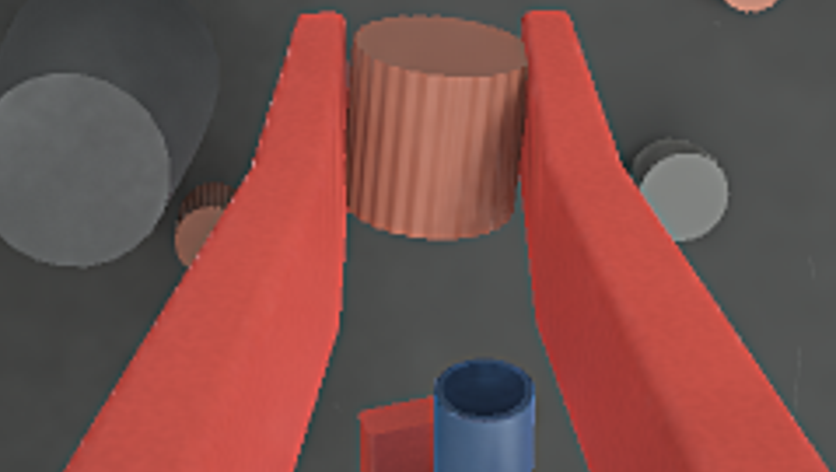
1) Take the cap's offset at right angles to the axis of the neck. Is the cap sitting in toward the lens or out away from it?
out

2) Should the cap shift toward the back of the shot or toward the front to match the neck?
Toward the front

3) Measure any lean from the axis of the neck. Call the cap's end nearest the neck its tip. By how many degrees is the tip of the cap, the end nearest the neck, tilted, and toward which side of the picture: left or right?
6° to the left

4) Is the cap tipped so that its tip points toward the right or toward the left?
Its tip points toward the left.

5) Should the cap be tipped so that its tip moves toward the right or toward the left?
Its tip should move toward the right.

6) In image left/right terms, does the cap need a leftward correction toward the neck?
No

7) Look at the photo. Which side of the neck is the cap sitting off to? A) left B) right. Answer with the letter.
A

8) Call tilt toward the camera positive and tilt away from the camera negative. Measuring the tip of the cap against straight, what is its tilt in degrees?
+8°
